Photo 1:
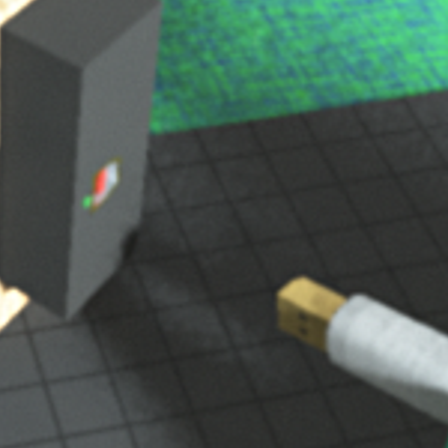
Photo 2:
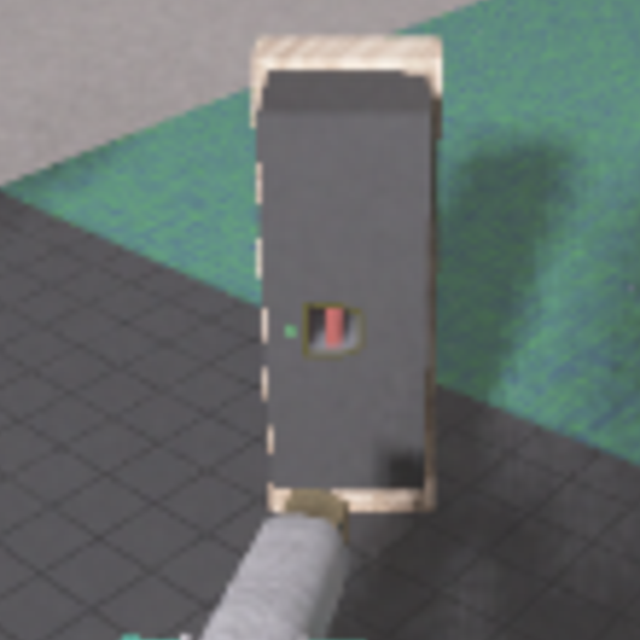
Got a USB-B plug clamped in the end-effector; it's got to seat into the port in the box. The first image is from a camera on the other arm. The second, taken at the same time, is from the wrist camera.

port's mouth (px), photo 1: (105, 182)
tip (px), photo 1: (290, 299)
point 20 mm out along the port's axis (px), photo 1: (193, 229)
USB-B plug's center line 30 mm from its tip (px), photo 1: (433, 373)
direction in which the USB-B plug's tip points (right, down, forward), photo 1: [-0.67, -0.30, 0.67]
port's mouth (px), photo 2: (332, 330)
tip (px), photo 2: (321, 516)
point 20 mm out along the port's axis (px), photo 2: (327, 400)
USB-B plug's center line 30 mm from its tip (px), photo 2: (268, 631)
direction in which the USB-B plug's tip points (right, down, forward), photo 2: [0.14, -0.19, 0.97]
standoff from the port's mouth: 41.3 mm
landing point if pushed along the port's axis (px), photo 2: (332, 353)
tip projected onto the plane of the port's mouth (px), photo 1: (104, 198)
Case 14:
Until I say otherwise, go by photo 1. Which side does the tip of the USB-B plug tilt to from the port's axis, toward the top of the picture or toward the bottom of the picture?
down
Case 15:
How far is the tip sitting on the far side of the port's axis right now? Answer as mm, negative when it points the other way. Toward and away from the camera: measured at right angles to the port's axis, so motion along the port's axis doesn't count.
+3.2
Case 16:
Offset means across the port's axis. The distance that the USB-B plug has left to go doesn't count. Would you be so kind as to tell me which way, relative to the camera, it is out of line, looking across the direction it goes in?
Away from the camera
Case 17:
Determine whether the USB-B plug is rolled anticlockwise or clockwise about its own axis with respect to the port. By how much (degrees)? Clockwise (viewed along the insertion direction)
Hard to tell from this view: probably between 21.0° clockwise and 7.0° anticlockwise. I'd look again from closer, or from another side.
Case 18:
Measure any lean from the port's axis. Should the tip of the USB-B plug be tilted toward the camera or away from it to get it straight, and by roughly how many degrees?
Toward the camera, 14.9°
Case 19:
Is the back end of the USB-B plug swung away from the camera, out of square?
No
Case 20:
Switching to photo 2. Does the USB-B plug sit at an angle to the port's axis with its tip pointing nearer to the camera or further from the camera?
further
